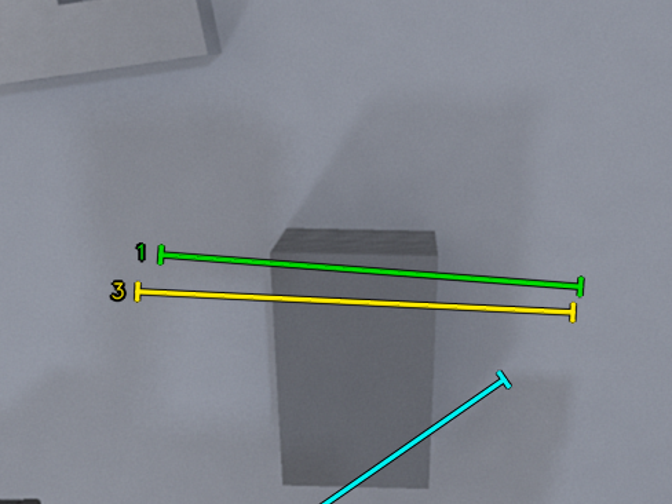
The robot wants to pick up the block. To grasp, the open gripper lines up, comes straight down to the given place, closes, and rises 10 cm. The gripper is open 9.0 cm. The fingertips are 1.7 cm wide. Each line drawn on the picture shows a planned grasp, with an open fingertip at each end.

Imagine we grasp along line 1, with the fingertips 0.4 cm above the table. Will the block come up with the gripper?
Yes.
